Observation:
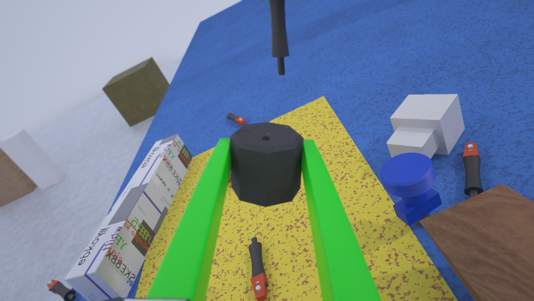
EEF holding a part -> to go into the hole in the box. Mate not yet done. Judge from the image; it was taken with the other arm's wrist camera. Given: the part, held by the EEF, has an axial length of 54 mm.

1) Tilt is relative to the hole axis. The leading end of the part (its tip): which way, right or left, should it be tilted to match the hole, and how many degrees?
Left, 5°
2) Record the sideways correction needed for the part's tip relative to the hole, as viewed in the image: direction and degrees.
Left, 5°
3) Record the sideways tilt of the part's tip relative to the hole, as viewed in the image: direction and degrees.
Right, 5°
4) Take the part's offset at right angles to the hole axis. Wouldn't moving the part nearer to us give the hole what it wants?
Yes
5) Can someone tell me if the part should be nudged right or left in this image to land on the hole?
It should be nudged left.
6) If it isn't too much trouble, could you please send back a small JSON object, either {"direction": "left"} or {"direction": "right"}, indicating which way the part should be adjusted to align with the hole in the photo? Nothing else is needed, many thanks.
{"direction": "left"}
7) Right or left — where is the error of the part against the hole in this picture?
Right
